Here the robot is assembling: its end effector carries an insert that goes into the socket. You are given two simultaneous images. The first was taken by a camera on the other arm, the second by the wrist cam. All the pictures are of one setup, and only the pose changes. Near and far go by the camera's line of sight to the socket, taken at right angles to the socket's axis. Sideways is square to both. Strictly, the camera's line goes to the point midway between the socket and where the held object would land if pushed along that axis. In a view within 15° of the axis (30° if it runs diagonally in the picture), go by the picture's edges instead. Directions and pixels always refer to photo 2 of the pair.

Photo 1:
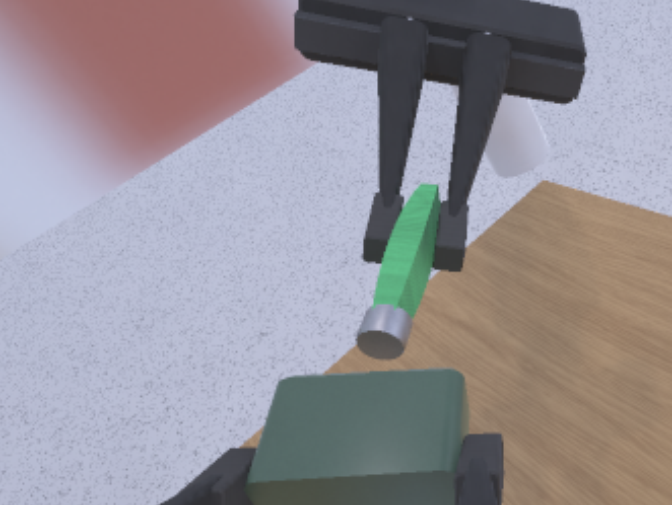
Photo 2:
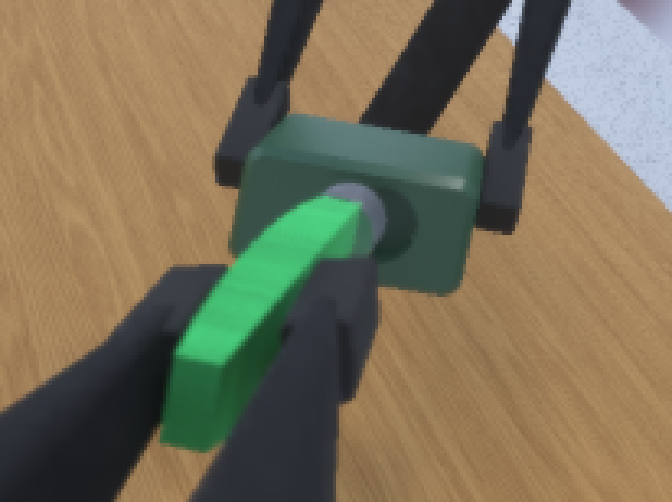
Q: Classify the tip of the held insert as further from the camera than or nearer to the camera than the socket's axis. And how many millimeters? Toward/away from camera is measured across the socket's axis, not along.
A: Nearer, 3.6 mm
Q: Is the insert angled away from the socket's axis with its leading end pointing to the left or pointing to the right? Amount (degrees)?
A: Right, 6°
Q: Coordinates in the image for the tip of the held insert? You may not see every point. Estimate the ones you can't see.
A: (350, 217)
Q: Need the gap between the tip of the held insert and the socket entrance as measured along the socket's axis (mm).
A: 11.0 mm

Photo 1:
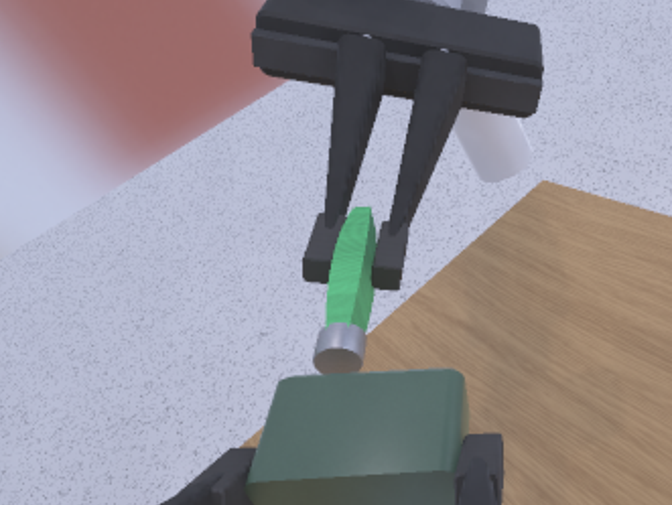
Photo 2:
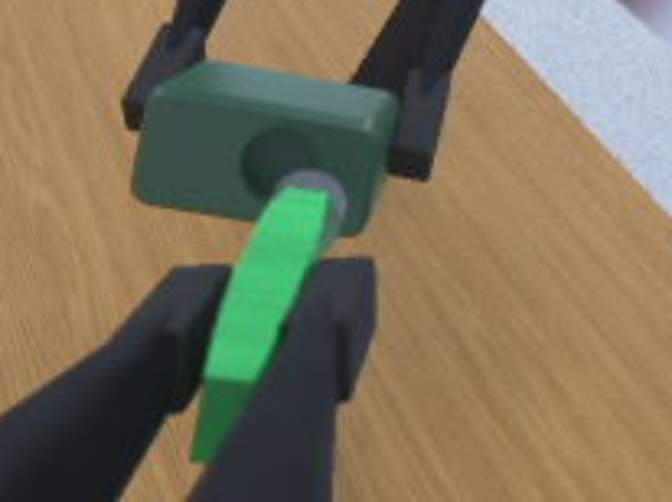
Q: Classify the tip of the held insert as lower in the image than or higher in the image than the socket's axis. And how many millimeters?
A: Lower, 3.7 mm
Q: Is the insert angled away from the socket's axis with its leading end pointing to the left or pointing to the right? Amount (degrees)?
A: Left, 3°
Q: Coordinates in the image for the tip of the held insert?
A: (308, 204)
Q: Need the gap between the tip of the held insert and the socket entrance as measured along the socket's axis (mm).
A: 11.1 mm

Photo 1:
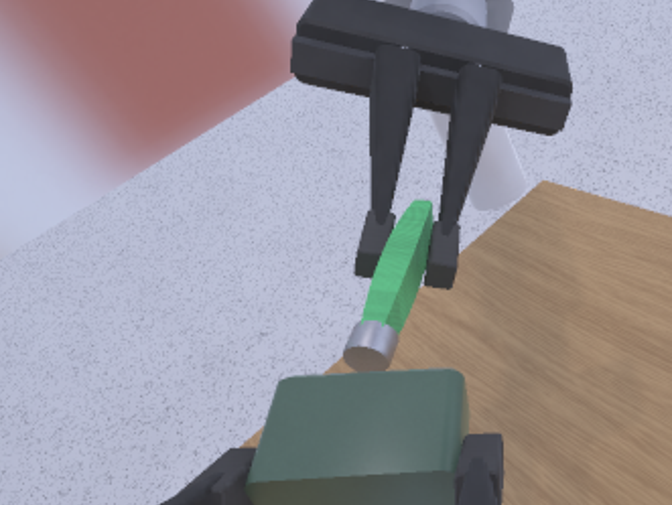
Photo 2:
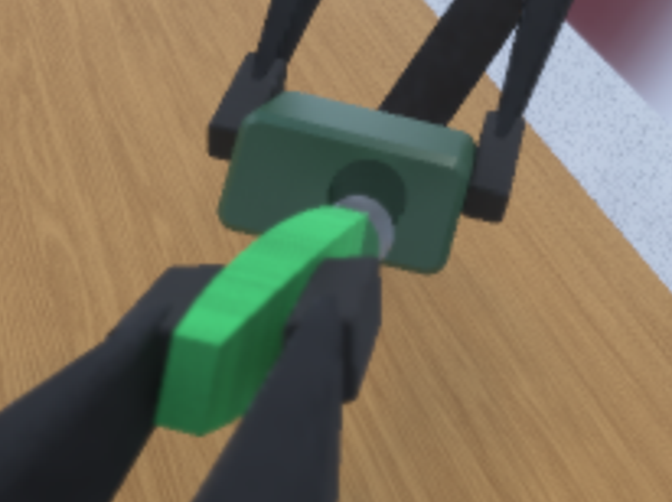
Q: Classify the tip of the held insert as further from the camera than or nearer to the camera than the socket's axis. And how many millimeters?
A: Further, 2.2 mm
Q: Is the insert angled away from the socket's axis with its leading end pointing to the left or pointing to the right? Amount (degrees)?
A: Right, 8°
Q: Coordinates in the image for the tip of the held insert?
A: (358, 231)
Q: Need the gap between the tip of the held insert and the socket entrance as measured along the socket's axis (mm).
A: 11.8 mm

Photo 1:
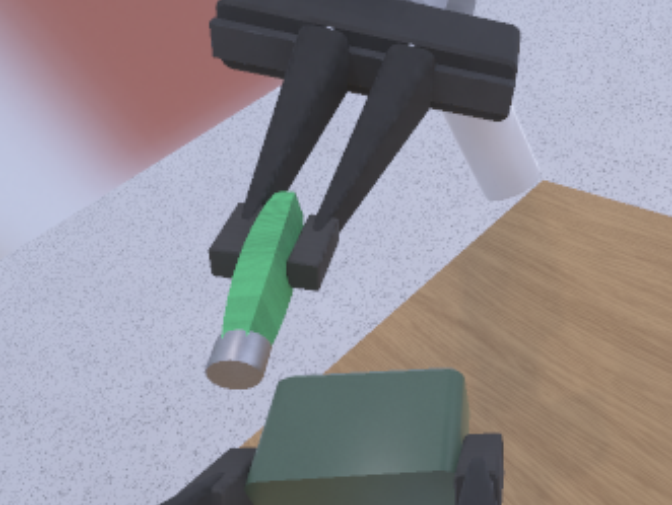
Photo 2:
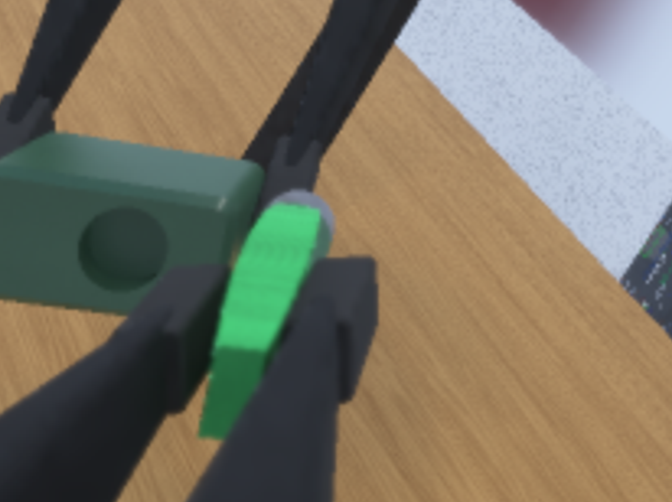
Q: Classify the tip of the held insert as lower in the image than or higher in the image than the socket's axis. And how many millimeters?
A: Higher, 3.0 mm
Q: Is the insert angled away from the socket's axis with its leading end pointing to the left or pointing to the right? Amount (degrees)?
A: Left, 2°
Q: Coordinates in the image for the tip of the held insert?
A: (297, 226)
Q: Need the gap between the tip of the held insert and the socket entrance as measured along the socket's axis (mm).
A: 1.2 mm
